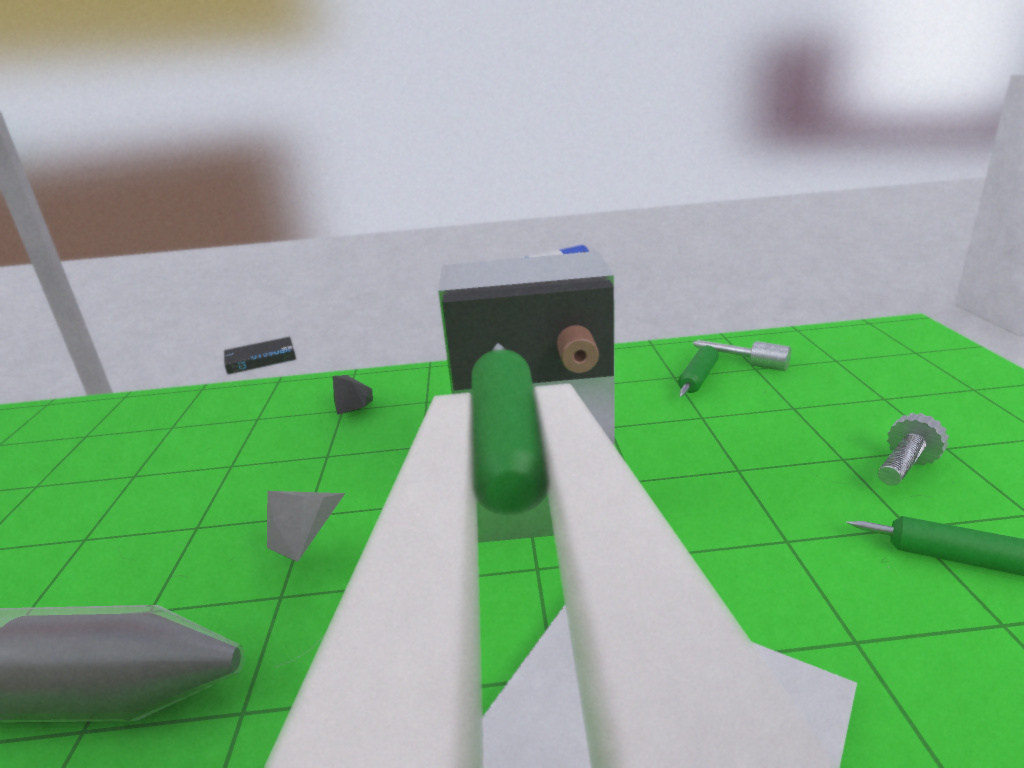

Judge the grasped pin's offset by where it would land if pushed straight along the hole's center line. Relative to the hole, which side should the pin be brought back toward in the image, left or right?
Right
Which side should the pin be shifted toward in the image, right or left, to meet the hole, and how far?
Right, 18.2 mm
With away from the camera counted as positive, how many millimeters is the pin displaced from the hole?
-25.7 mm
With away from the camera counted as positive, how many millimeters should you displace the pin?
25.7 mm
